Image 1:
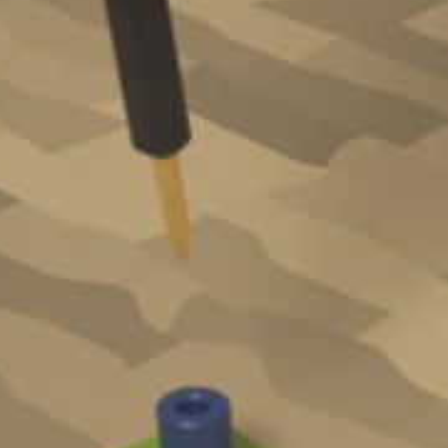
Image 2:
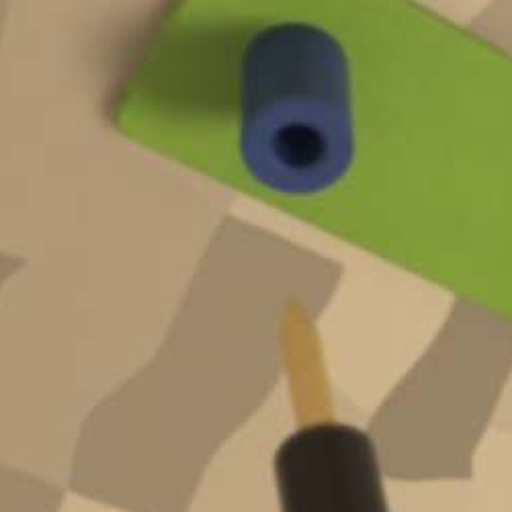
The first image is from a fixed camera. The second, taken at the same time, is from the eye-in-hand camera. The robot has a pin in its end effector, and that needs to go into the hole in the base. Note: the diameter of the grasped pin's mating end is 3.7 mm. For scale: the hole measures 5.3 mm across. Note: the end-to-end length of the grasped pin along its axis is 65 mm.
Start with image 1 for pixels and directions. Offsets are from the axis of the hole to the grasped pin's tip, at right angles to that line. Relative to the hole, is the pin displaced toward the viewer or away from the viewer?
Away from the viewer
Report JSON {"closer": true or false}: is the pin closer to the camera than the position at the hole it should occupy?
{"closer": false}
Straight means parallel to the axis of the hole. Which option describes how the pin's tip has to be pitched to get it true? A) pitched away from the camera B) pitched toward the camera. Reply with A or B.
B
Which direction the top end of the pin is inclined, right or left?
It is inclined to the left.
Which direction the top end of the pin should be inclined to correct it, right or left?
It should be inclined to the right.
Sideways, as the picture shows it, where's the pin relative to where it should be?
Too far right
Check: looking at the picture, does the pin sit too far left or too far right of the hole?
Too far right
